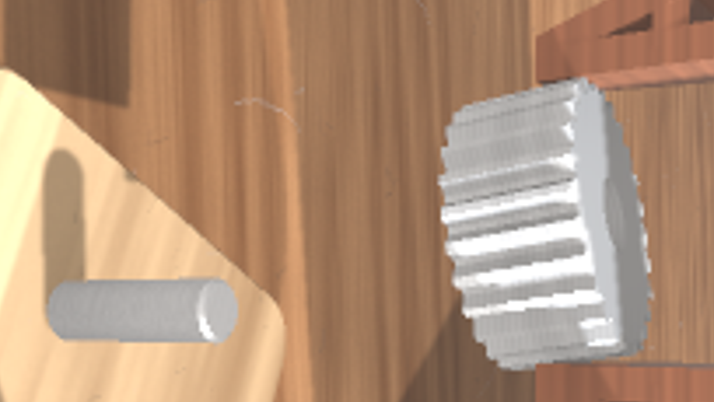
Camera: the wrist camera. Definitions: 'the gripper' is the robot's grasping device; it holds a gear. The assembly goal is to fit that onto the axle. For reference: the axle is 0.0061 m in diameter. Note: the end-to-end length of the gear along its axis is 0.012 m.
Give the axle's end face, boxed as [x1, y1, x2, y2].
[205, 283, 237, 338]

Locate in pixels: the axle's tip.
(221, 310)

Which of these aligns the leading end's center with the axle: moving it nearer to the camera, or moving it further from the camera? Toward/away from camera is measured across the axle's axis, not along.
Nearer

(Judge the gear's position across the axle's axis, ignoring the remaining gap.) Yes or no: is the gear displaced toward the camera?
No

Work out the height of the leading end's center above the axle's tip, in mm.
19 mm

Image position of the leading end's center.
(493, 238)

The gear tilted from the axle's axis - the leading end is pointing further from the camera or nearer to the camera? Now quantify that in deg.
Nearer, 3 degrees

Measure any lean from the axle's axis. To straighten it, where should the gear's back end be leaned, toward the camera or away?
It should be leaned toward the camera.

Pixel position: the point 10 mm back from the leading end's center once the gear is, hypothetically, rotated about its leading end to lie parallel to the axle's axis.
(593, 234)

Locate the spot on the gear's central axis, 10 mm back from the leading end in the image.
(594, 219)

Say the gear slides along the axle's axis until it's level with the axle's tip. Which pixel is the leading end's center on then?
(328, 244)

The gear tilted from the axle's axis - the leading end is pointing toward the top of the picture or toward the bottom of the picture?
Down

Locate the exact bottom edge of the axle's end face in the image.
(222, 338)

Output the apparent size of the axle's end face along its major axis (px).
55 px

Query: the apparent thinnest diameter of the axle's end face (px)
33 px

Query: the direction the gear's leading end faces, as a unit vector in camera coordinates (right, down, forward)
[-0.86, 0.15, 0.48]
